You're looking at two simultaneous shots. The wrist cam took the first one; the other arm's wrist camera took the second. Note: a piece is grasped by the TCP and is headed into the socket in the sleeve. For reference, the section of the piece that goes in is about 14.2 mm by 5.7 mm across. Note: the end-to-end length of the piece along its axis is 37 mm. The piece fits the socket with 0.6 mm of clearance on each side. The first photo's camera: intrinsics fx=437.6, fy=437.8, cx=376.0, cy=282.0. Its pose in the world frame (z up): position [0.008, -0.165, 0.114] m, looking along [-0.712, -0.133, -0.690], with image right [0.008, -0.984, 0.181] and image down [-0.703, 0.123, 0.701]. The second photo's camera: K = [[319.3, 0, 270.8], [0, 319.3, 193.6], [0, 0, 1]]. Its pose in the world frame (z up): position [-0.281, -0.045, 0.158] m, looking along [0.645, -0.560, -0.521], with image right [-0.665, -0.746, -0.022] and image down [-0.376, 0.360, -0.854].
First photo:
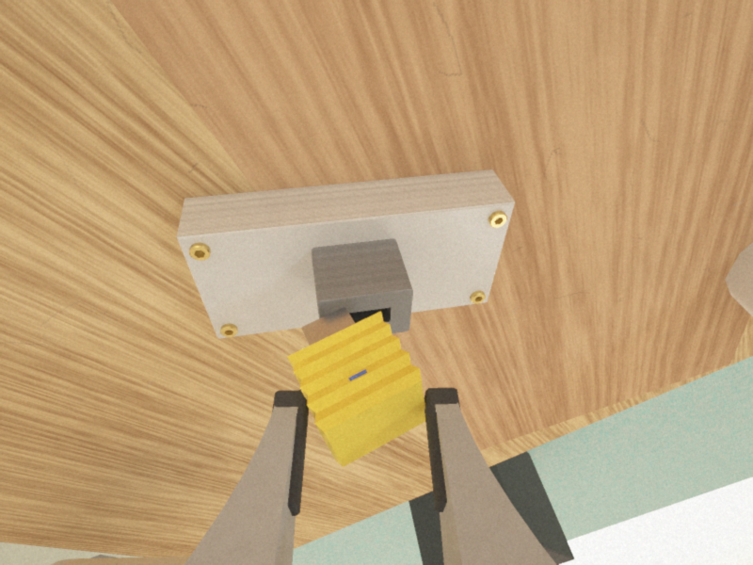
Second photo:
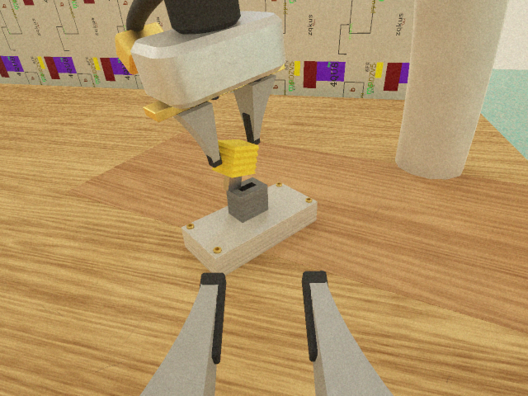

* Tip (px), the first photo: (325, 322)
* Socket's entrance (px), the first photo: (366, 317)
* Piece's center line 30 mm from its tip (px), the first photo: (367, 401)
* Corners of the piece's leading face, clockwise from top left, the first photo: (301, 326), (343, 307), (347, 318), (306, 337)
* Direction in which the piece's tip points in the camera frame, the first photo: [-0.44, -0.61, 0.66]
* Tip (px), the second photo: (231, 188)
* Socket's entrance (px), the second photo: (246, 186)
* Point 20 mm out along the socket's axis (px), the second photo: (245, 164)
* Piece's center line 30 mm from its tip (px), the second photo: (236, 152)
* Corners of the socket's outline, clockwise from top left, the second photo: (236, 188), (251, 182), (256, 185), (241, 191)
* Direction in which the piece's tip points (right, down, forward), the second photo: [-0.15, 0.93, 0.32]
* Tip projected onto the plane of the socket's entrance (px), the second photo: (232, 190)
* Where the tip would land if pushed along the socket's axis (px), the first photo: (324, 317)

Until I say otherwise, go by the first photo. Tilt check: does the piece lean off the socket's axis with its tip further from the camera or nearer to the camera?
Further

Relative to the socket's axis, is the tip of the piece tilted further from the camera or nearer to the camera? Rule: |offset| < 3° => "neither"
neither

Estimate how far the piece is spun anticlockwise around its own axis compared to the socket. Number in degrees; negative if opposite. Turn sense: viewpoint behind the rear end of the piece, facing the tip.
9.1

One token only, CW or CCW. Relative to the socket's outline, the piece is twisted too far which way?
CCW

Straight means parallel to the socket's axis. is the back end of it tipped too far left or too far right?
right

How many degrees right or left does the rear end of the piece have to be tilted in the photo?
15.6° left.

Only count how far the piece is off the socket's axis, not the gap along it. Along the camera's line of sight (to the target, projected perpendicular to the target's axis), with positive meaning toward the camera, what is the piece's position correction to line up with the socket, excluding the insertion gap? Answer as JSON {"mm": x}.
{"mm": -3.8}

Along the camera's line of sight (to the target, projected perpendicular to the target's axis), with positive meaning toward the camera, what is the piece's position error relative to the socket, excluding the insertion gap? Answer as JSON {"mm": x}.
{"mm": 3.8}

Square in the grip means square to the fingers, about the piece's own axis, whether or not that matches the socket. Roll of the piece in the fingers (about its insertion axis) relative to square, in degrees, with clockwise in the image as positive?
-10.1°
